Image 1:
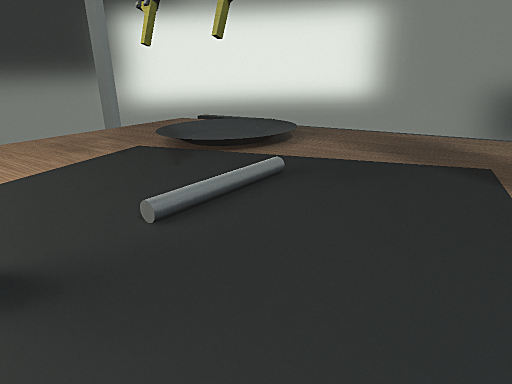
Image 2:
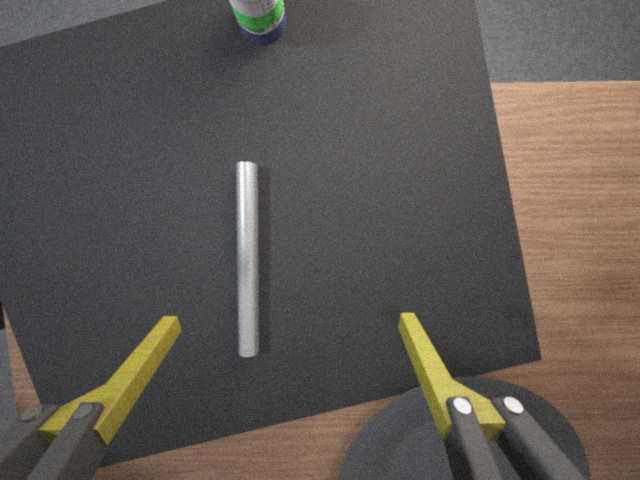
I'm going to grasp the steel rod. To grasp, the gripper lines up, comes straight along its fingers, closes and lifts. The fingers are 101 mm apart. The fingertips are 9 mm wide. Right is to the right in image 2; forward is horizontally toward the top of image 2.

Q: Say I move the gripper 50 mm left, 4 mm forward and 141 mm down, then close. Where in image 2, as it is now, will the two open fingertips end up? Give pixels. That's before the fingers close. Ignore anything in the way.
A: [205, 261] and [306, 260]

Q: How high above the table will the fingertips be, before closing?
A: 9 mm

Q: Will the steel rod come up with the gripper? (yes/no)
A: yes

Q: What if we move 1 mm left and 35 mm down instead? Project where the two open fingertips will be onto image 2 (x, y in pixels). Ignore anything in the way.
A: [208, 299] and [378, 296]

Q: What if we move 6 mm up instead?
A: [171, 330] and [404, 326]

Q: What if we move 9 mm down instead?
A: [188, 316] and [394, 313]
